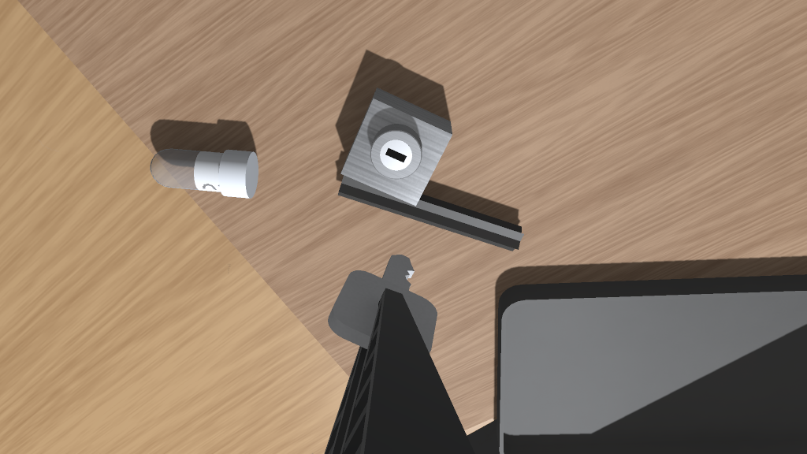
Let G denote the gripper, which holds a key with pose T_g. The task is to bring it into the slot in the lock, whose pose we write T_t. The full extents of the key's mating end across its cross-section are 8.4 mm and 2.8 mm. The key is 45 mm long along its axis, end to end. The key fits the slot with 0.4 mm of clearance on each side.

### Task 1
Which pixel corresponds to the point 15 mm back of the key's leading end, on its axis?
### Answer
(396, 283)

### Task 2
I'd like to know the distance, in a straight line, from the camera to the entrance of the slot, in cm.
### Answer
25.3 cm

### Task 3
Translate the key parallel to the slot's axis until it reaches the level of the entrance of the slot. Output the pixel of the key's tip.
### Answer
(410, 162)

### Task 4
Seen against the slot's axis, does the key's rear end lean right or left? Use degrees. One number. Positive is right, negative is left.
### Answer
-7

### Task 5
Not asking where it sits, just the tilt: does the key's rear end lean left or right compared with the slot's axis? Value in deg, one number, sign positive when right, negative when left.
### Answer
-7

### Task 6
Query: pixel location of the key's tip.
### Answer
(403, 259)

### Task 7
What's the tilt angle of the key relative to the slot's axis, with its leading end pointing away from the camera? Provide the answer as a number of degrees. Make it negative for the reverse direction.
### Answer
2

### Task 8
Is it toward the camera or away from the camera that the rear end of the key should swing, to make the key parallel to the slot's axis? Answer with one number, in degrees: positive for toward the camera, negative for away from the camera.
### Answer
-2

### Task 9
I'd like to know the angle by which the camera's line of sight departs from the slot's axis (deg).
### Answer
19°

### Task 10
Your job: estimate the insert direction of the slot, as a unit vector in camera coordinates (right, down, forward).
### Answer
[0.03, -0.45, 0.89]

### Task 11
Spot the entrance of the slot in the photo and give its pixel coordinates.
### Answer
(396, 155)

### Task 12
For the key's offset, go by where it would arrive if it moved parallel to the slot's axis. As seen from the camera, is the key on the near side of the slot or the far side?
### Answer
far

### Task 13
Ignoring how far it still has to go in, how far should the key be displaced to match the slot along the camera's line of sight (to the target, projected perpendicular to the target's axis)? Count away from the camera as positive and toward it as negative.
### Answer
-2.7 mm

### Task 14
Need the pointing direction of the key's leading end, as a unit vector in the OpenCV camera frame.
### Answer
[0.15, -0.41, 0.90]

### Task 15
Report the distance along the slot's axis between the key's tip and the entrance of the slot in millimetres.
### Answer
87.6 mm
